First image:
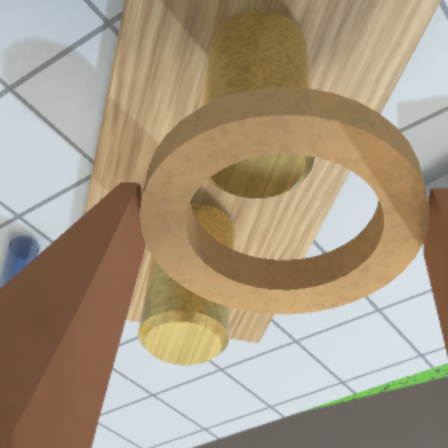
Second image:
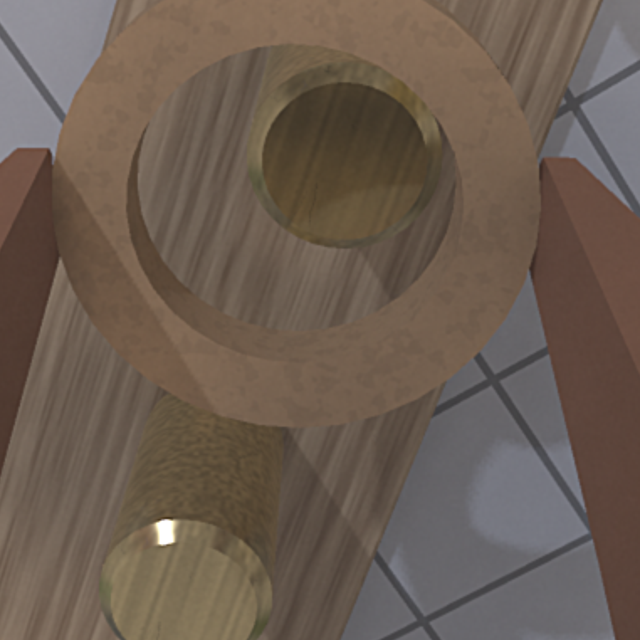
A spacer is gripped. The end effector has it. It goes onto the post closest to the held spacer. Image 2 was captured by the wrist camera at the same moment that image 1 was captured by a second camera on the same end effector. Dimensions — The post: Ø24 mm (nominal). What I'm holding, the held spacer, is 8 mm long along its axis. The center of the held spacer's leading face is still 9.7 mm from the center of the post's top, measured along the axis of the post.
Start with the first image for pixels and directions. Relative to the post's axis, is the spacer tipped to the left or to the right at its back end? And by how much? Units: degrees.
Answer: 0°
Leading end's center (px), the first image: (284, 198)
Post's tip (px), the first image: (255, 163)
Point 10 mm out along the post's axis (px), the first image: (254, 198)
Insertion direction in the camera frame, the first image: [0.00, -0.66, 0.75]
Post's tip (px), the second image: (344, 162)
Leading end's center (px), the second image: (295, 185)
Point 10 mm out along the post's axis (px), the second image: (345, 189)
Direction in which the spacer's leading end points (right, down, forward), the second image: [0.04, -0.26, 0.96]
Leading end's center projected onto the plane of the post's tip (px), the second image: (298, 159)
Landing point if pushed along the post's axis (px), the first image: (283, 164)
